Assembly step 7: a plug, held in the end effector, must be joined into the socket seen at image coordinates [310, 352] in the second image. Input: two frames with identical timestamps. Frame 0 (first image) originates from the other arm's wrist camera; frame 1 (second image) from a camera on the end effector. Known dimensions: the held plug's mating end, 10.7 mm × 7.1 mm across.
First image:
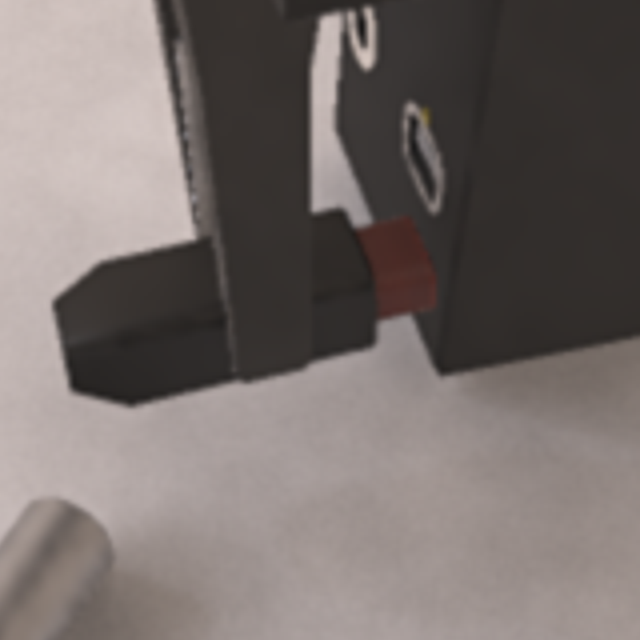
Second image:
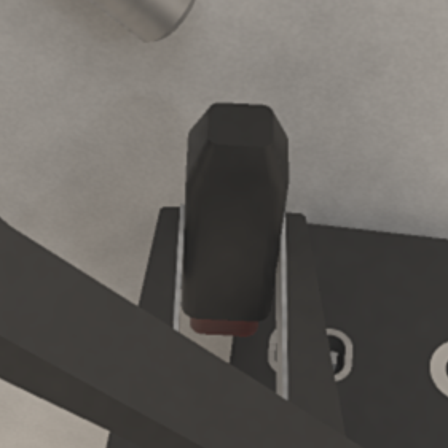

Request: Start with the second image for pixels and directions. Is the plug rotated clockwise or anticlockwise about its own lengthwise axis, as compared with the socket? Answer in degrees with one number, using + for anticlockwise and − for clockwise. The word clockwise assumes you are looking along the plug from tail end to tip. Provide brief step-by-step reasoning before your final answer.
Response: Across its tip, its midline runs from [189, 316] to [258, 319]
Matched to the socket, that would run from [190, 314] to [257, 322]
So it's rolled about 5° anticlockwise
Answer: +5
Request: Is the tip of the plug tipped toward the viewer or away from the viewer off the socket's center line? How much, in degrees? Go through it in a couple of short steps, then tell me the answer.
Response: Tip at [223, 318]
30 mm back along its center line: [235, 184]
If it were straight, that would be at [233, 199]
The difference has a component of 14.8 px away from the viewer
At about 5.9 px/mm, that's 14.8 / 5.9 = 2.5 mm
Its tail end leans asin(2.5 / 30) = 5° that way, so its tip points toward the viewer
Answer: 5 degrees toward
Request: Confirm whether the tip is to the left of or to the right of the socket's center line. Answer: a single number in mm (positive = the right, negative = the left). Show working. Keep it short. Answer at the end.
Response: Tip at [223, 318], socket at [310, 352]
Gap along the axis ≈ 4.8 mm
Pushed straight in, it lands at [222, 333]
Its miss has a component of 89.5 px to the left
Scale that way ≈ 6.27 px/mm
Offset = 89.5 / 6.27 = 14.3 mm
Answer: -14.3
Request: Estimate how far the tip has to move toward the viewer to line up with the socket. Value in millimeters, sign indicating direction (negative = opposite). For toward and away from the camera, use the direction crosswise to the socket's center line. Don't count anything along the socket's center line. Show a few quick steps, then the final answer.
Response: The second image: tip at [223, 318], socket at [310, 352]
The first image: tip at [421, 261], socket at [422, 157]
Let g be the gap along the axis, d the offset away from the second image's camera, and s the offset to the right in the second image
s ≈ -14.3 mm
In the second image it looks 2.5 mm out along the axis: 0.51 g + 0.86 d + 0.07 s = 2.5
In the first image it looks 2.1 mm out along the axis: 0.96 g + 0.22 d + 0.19 s = 2.1
Solving: g = 4.7 mm, d = 1.3 mm
Answer: +1.3
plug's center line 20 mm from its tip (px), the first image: [249, 302]
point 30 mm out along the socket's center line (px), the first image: [174, 198]
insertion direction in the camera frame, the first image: [0.96, -0.14, 0.25]
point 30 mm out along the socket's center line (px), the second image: [334, 241]
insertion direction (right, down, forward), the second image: [-0.03, 0.50, 0.86]
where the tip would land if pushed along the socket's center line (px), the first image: [461, 253]
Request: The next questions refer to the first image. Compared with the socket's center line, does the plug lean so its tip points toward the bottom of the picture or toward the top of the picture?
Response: up
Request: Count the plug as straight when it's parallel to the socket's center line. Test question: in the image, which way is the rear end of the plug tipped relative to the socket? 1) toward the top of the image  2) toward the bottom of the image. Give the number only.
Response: 2
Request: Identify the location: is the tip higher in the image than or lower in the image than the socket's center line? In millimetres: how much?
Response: 11.7 mm lower
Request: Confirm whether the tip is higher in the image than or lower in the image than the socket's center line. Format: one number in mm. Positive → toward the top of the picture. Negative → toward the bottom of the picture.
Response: -11.7
